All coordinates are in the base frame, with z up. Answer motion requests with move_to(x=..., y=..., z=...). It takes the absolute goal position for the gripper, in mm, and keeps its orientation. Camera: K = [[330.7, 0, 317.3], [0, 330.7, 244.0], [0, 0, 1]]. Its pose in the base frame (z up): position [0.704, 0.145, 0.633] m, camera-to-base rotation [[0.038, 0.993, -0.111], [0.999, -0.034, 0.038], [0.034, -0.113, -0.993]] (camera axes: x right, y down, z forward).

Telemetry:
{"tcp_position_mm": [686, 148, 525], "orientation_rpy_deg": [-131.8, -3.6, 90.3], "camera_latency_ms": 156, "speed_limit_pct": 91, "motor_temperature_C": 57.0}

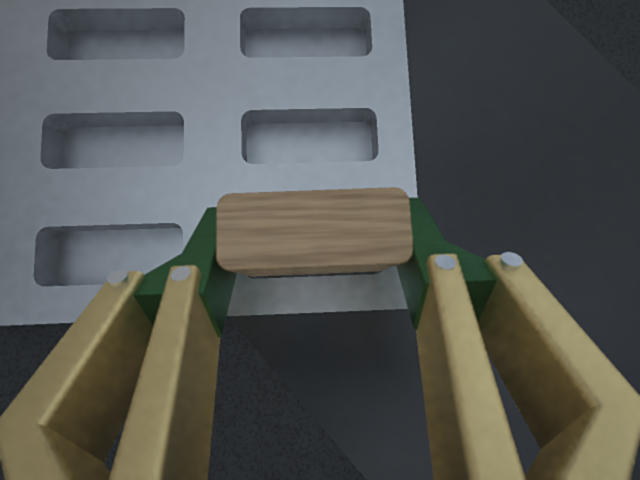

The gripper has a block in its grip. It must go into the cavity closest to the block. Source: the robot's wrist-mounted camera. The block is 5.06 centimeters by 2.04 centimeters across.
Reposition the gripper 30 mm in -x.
move_to(x=656, y=148, z=525)
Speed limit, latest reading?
91%
